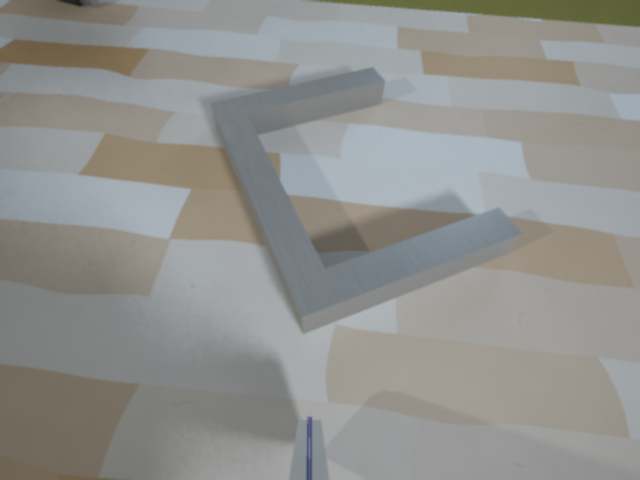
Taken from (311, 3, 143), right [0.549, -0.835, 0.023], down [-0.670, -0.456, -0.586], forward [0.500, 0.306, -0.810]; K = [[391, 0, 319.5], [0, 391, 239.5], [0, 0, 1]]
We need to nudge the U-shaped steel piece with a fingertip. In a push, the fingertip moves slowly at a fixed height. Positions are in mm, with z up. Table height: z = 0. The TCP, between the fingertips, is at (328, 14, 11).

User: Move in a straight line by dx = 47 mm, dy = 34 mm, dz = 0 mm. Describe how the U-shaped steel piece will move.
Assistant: It slides along with almost no turn.
